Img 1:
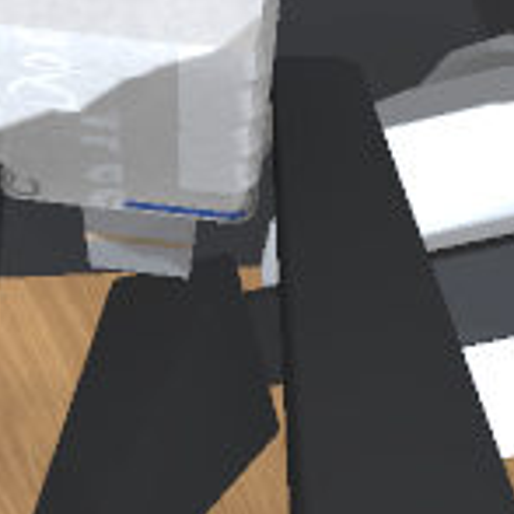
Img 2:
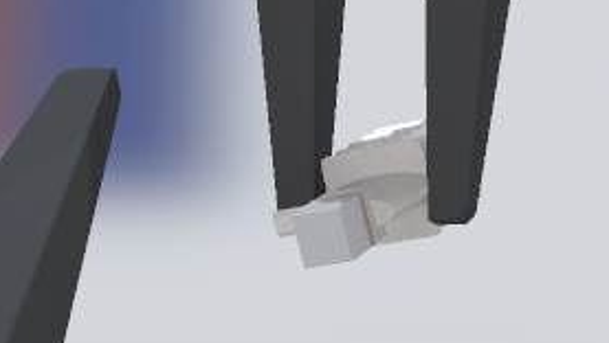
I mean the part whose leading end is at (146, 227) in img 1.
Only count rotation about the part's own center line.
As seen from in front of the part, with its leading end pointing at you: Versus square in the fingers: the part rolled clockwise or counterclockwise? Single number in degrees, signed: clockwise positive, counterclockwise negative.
-7
